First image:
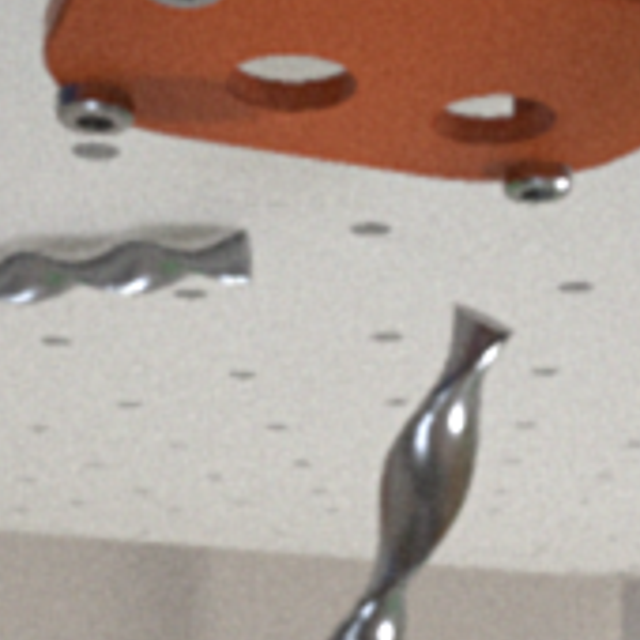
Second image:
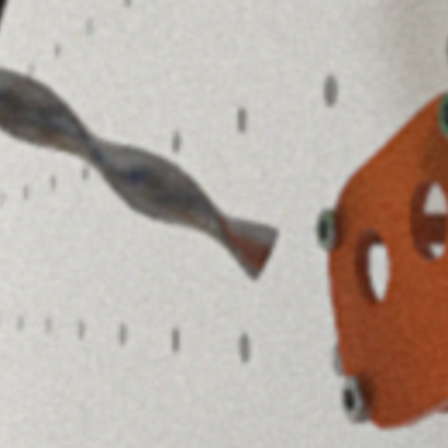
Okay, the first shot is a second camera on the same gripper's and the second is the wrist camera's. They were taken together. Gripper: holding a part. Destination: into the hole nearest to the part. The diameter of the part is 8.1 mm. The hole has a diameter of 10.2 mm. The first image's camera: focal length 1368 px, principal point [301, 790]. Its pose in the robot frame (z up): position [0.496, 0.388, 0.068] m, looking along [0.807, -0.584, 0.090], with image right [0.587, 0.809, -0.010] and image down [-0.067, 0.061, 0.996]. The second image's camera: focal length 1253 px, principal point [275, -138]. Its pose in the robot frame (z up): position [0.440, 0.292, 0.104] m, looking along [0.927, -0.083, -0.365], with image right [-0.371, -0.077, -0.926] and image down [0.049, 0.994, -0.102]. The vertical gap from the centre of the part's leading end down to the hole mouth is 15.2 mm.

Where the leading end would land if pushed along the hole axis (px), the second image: [367, 253]
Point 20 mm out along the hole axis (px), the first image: [488, 372]
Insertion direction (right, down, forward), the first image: [0.01, -1.00, -0.09]
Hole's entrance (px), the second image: [370, 265]
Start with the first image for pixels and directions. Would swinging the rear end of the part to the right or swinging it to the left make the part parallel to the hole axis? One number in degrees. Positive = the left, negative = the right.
-19
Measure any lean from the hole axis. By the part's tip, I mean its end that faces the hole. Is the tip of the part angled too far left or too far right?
Too far right
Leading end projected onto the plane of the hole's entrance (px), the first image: [487, 130]
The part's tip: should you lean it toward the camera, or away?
away
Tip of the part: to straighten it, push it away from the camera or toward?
Away
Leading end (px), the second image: [266, 255]
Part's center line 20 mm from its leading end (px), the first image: [405, 536]
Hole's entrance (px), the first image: [494, 122]
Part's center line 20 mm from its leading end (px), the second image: [142, 179]
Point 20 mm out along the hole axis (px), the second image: [235, 268]
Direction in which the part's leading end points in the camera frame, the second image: [0.83, 0.54, 0.13]
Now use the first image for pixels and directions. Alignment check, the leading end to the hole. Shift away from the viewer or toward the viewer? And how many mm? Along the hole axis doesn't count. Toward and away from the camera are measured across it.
1.8 mm toward
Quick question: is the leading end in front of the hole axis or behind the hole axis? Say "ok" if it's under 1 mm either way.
Behind
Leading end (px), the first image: [483, 318]
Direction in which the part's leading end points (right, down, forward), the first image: [0.29, -0.83, -0.48]
